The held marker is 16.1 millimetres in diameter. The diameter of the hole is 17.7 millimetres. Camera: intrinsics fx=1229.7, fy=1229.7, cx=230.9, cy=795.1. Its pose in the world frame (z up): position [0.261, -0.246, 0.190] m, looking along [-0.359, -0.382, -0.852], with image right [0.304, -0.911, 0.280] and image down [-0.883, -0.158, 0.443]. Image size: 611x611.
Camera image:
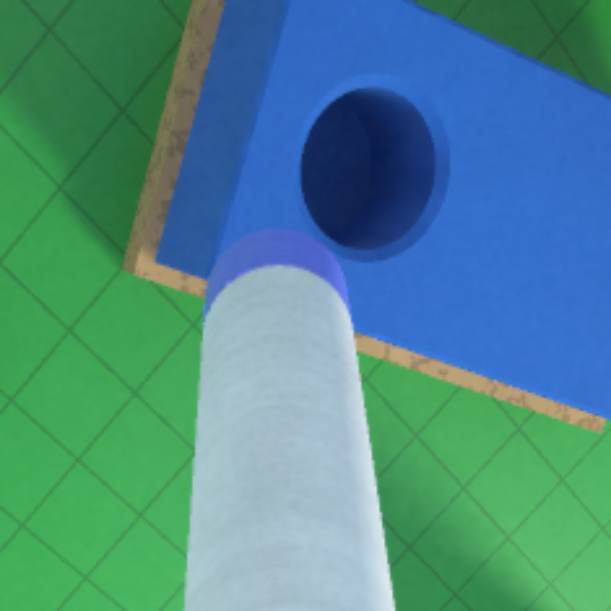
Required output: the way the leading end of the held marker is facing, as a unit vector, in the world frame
[0.34, -0.18, -0.92]
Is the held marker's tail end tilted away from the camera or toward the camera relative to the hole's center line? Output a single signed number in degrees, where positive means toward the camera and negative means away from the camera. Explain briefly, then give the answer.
Leading end at (275, 298)
50 mm back along its center line: (285, 530)
If it were straight, that would be at (472, 361)
The difference has a component of 134.1 px toward the camera
At about 11.25 px/mm, that's 134.1 / 11.25 = 11.9 mm
Its tail end leans asin(11.9 / 50) = 14° that way, so its leading end points away from the camera
Answer: 14
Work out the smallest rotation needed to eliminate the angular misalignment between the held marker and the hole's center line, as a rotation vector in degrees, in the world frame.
[11, 20, 0]
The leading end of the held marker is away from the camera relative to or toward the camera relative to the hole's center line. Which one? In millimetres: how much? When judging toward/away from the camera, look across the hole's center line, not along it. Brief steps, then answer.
Leading end at (275, 298), hole at (372, 170)
Gap along the axis ≈ 12.1 mm
Pushed straight in, it lands at (244, 289)
Its miss has a component of 108.9 px toward the camera
Scale that way ≈ 7.76 px/mm
Offset = 108.9 / 7.76 = 14.0 mm
Answer: 14.0 mm toward
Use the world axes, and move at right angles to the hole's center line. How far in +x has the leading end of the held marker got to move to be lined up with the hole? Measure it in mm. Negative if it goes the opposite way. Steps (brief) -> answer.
Move down in the image ≈ -15.0 mm, along [-0.98, -0.18, 0.00]
Move away from the camera ≈ 14.0 mm, along [0.18, -0.98, 0.00]
x: -15.0 × -0.98 + 14.0 × 0.18 = 17.2 mm
Answer: 17.2
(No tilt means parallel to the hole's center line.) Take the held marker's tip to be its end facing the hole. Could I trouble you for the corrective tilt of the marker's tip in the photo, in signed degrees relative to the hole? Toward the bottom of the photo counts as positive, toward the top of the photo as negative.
+18°
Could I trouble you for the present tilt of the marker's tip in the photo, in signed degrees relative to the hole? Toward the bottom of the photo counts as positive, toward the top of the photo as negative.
-18°
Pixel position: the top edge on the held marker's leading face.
(286, 235)
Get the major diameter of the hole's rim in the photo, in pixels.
165
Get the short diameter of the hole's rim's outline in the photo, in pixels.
135
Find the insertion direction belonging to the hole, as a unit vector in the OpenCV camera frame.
[-0.28, -0.44, 0.85]
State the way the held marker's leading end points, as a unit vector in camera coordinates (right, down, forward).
[0.01, -0.68, 0.73]
